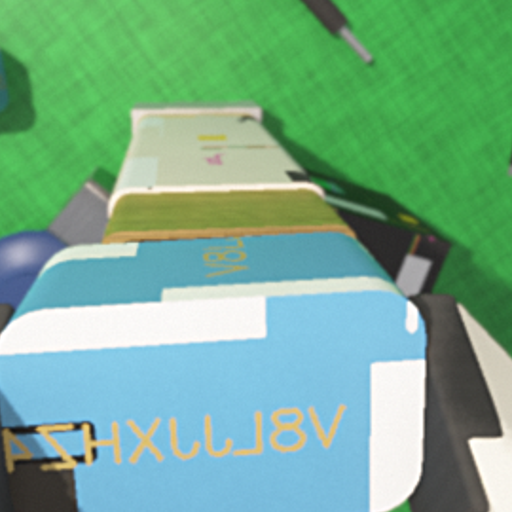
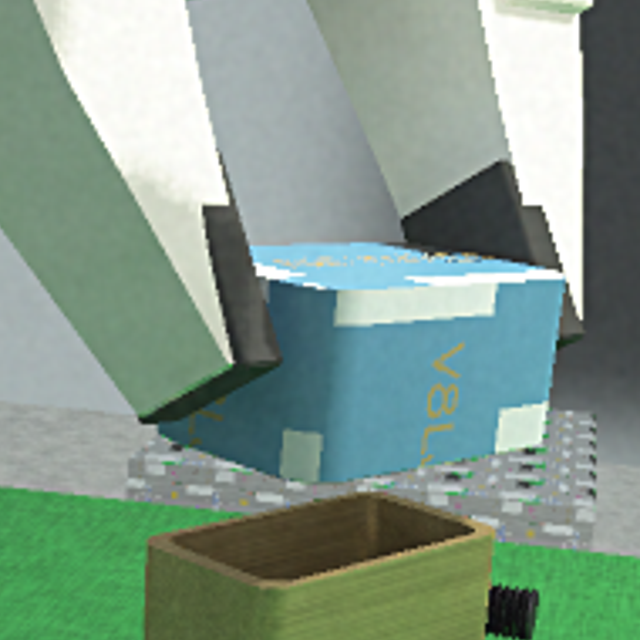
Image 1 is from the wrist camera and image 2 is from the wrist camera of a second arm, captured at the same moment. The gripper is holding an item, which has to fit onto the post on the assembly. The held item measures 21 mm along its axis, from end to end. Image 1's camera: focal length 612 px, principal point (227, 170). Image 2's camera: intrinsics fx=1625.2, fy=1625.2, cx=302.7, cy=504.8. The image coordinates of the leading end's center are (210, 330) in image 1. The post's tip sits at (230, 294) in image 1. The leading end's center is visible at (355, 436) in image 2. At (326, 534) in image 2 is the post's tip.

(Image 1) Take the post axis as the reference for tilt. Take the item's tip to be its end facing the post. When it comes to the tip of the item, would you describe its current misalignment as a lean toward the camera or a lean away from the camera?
Away
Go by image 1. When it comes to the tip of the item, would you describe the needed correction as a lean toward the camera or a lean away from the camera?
Toward
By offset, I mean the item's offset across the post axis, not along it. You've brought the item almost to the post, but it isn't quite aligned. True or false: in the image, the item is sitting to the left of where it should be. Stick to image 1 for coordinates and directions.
True
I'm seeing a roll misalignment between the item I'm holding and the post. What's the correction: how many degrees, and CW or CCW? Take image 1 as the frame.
2° CW
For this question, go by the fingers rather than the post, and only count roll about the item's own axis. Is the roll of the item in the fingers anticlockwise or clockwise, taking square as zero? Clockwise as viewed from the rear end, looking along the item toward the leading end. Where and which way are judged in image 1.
anticlockwise
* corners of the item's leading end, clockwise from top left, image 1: (36, 247), (370, 228), (368, 406), (56, 428)
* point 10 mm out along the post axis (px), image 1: (236, 323)
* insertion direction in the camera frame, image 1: [-0.09, -0.23, 0.97]
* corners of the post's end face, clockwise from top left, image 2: (134, 539), (373, 488), (506, 530), (268, 592)
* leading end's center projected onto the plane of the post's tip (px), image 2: (349, 529)
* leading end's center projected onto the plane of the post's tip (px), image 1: (205, 296)
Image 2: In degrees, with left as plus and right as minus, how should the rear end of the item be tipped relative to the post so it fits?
+2°
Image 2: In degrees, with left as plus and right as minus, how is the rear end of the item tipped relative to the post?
-2°
